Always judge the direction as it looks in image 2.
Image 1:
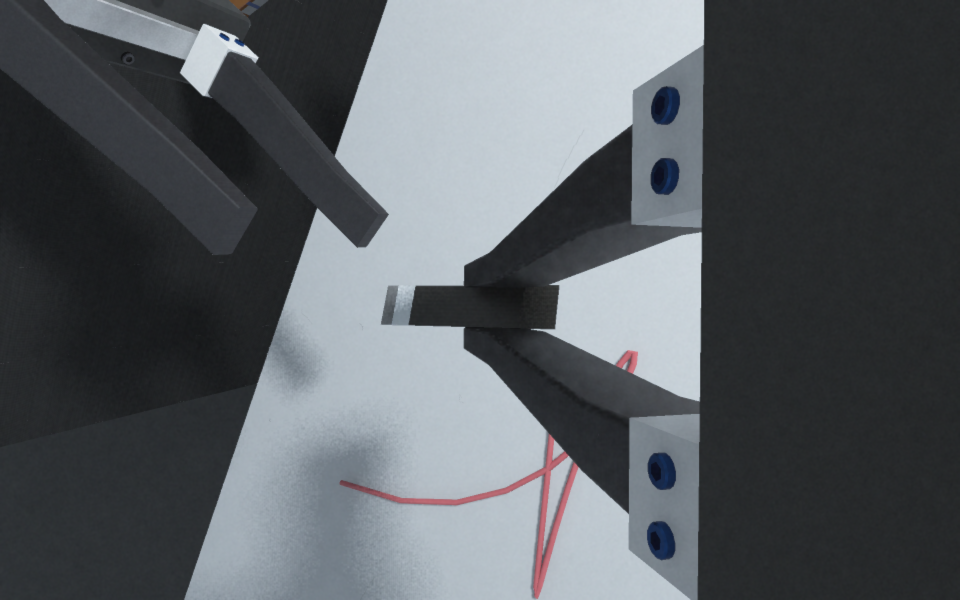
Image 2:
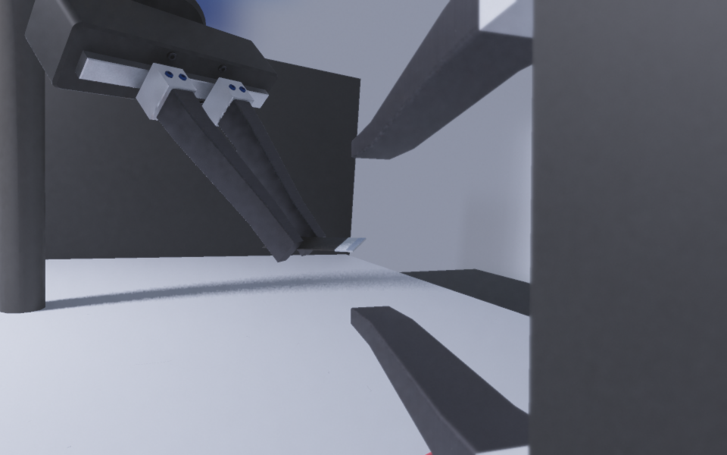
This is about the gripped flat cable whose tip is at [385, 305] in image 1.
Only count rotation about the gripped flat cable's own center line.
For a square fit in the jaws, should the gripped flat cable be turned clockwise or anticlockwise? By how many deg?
Clockwise, 19°
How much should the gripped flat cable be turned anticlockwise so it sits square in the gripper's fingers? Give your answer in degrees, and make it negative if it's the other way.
-19
